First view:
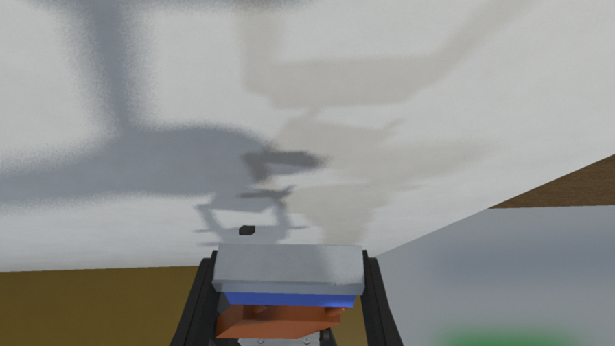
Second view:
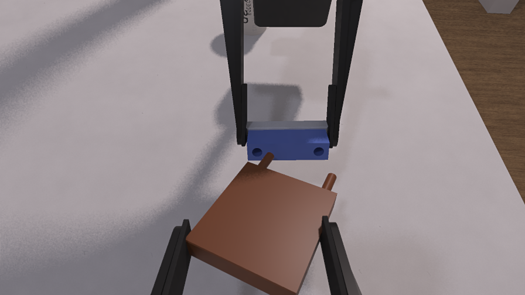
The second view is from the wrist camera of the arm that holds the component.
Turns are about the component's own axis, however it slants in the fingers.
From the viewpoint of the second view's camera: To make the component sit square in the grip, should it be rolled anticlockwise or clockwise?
anticlockwise
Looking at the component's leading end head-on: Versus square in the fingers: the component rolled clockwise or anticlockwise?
anticlockwise
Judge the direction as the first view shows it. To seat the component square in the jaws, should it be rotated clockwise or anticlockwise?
clockwise
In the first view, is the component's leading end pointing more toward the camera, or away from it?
toward
